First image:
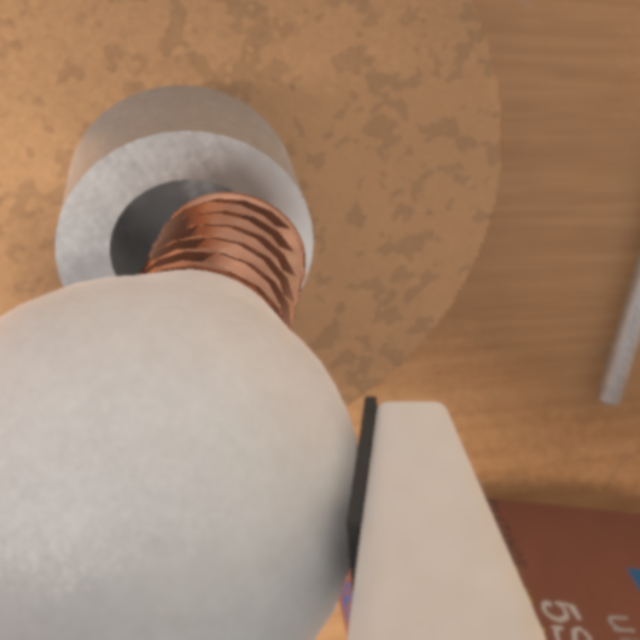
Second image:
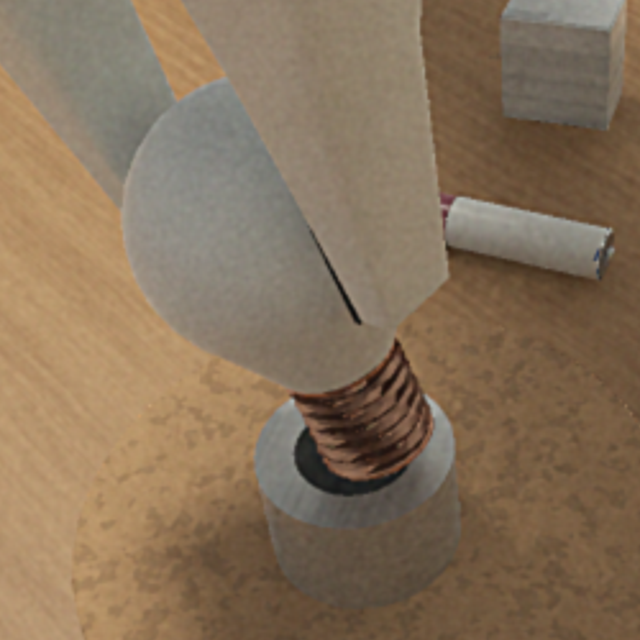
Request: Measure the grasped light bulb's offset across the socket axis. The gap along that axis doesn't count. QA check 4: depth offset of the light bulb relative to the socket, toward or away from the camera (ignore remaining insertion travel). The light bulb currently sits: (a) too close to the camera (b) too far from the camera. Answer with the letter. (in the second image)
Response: a

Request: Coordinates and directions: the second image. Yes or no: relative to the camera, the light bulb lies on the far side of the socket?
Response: No

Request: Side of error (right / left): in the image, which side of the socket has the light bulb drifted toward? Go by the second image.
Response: Right

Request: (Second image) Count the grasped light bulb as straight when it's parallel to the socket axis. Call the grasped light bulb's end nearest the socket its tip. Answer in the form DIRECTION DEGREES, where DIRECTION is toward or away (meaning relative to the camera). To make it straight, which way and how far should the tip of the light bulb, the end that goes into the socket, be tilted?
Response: away 9

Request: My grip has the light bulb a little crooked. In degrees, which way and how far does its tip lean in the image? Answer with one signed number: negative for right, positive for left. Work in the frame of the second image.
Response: -15°
